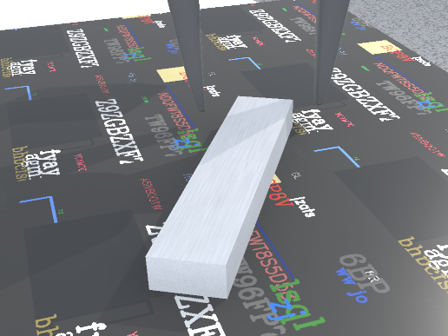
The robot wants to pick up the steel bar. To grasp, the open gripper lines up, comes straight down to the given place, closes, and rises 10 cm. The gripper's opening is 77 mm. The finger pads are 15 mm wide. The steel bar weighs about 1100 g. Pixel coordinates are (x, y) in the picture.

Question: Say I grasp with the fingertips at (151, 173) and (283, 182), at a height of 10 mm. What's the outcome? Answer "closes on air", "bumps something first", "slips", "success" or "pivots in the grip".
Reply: success
